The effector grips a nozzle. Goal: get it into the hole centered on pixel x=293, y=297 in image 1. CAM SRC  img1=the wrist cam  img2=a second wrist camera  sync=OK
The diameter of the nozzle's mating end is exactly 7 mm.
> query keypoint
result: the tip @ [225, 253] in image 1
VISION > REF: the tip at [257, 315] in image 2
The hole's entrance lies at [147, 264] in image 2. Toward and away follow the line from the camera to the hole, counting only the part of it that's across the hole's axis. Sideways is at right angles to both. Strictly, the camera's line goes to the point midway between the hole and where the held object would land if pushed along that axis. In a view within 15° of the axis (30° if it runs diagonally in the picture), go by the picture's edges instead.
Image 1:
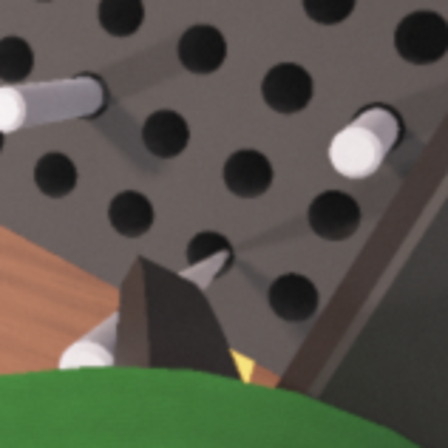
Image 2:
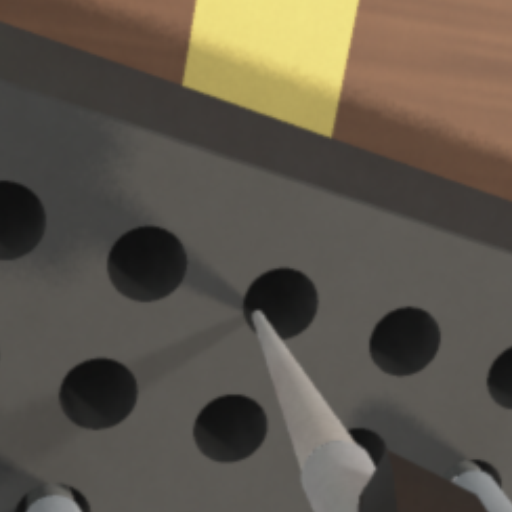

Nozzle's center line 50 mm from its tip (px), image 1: [160, 309]
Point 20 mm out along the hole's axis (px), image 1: [276, 324]
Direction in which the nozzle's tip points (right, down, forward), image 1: [0.33, -0.11, 0.94]
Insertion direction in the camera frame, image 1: [0.35, -0.14, 0.93]
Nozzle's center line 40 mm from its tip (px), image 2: [327, 454]
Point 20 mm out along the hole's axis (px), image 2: [171, 318]
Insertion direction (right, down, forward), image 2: [-0.26, -0.37, 0.89]
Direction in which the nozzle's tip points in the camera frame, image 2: [-0.24, -0.40, 0.88]
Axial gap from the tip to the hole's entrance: 1 mm
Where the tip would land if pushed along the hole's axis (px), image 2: [255, 312]
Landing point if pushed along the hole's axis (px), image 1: [226, 252]
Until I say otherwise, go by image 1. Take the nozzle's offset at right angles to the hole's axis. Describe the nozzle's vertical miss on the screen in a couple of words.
Too far up
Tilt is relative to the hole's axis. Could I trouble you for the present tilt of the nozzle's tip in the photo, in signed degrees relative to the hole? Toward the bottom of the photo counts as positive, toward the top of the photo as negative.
+2°
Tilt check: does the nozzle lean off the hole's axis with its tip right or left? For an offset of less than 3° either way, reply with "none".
none
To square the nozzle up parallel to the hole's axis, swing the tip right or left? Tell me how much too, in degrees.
Right, 1°
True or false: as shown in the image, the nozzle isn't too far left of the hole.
False
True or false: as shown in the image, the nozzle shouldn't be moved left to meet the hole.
True
